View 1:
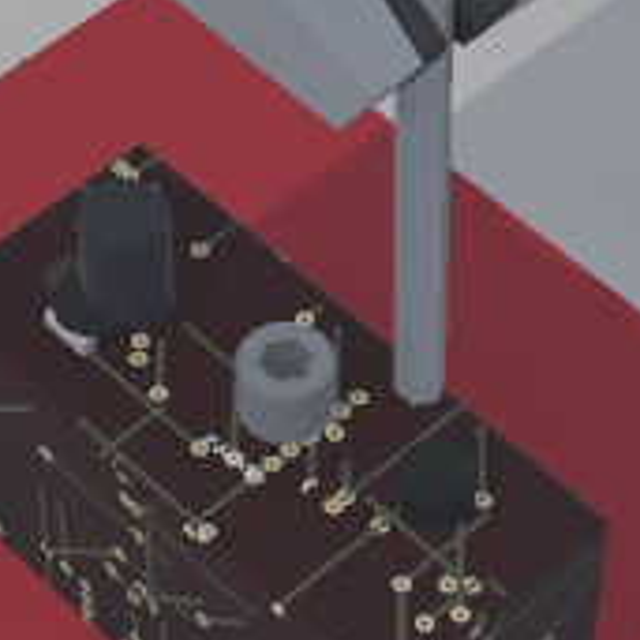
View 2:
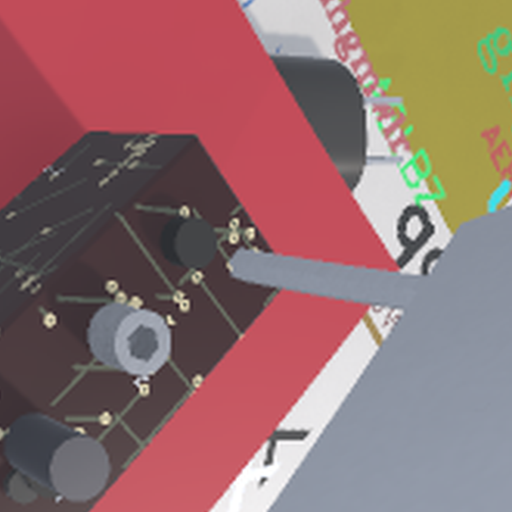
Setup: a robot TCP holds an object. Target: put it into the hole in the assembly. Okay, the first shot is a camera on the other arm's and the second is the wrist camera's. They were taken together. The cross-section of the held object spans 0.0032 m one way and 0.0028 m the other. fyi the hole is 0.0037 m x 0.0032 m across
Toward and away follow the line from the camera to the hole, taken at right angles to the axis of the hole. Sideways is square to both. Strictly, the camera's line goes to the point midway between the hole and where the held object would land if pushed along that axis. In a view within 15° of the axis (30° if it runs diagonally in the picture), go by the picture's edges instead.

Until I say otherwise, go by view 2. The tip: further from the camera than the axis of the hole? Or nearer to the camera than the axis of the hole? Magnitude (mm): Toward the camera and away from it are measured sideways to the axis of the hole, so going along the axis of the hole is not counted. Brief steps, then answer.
View 2: tip at (241, 264), hole at (143, 343)
View 1: tip at (420, 387), hole at (285, 359)
Let g be the gap along the axis, d the offset away from view 2's camera, and s the offset downward in view 2
s ≈ -9.2 mm
In view 2 it looks 6.8 mm out along the axis: 0.56 g + 0.83 d + 0.07 s = 6.8
In view 1 it looks -1.7 mm out along the axis: 0.62 g - 0.77 d + 0.14 s = -1.7
Solving: g = 5.7 mm, d = 5.1 mm
=> further, 5.1 mm
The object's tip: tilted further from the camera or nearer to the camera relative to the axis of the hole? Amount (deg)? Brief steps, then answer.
If it were straight, the object would be seen about 38° from end-on
It's seen about 39° from end-on
Its back end leans 39 - 38 = 1° further from the camera, so its tip points nearer to the camera
=> nearer, 1°
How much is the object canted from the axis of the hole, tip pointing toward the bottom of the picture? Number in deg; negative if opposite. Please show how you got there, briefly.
Tip at (241, 264)
20 mm back along its center line: (399, 291)
If it were straight, that would be at (398, 285)
The difference has a component of 5.2 px toward the bottom of the picture
At about 12.44 px/mm, that's 5.2 / 12.44 = 0.4 mm
Its back end leans asin(0.4 / 20) = 1° that way, so its tip points toward the top of the picture
=> -1
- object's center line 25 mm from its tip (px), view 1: (423, 111)
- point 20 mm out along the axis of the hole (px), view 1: (285, 149)
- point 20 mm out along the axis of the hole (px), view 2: (283, 381)
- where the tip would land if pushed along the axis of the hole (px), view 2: (204, 258)
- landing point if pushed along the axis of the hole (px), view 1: (417, 444)
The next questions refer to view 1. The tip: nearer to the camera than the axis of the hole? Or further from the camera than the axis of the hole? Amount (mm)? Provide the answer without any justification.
nearer, 6.4 mm
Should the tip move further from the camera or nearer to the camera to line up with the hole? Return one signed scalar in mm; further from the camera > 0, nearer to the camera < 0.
6.4
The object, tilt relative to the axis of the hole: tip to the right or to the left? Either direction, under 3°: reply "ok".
ok
